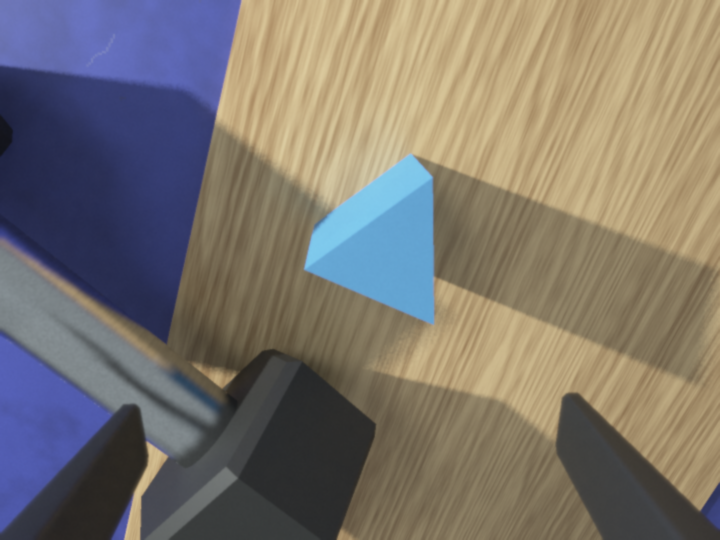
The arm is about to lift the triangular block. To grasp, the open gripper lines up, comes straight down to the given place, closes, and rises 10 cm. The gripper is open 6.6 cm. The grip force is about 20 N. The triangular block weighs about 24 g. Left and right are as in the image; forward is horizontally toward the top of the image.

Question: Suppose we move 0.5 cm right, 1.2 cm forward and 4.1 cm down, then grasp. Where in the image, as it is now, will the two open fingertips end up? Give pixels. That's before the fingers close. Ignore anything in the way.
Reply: (228, 270) and (520, 264)

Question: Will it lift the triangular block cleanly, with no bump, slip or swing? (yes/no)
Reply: no

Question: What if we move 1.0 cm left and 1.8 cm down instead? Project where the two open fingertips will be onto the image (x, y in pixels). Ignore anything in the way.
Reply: (126, 374) and (472, 365)

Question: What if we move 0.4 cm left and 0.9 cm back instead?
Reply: (130, 476) and (531, 465)

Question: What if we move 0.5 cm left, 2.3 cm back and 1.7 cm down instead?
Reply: (164, 475) and (487, 466)
